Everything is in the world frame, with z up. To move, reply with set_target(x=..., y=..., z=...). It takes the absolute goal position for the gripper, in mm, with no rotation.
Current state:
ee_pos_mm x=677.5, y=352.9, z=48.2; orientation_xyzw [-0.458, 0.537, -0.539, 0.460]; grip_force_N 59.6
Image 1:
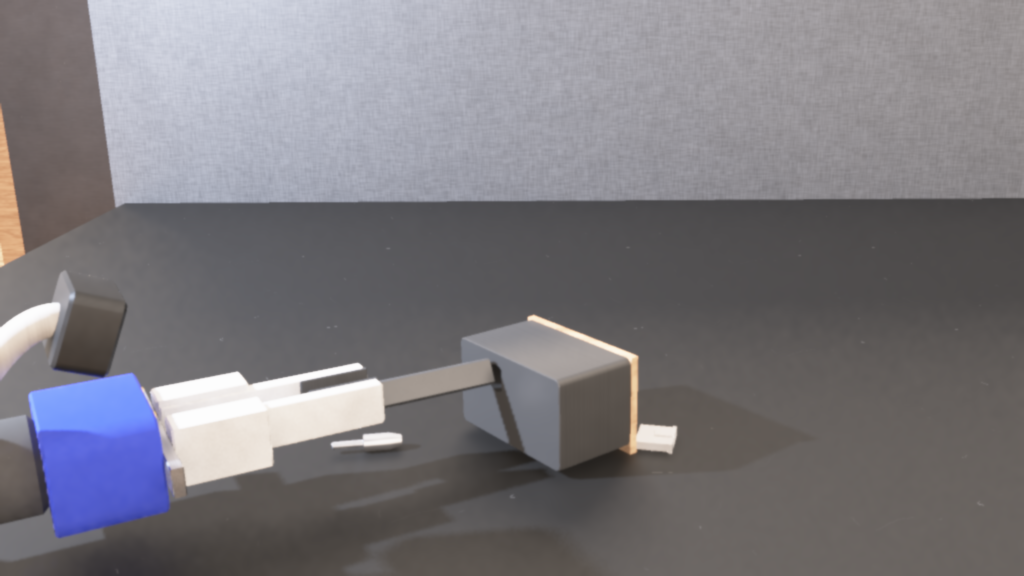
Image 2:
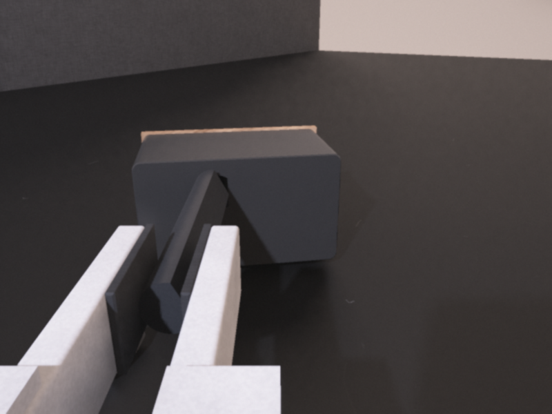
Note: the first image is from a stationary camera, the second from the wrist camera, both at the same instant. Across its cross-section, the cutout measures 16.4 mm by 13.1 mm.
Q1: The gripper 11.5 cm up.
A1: set_target(x=677.5, y=352.9, z=163.2)
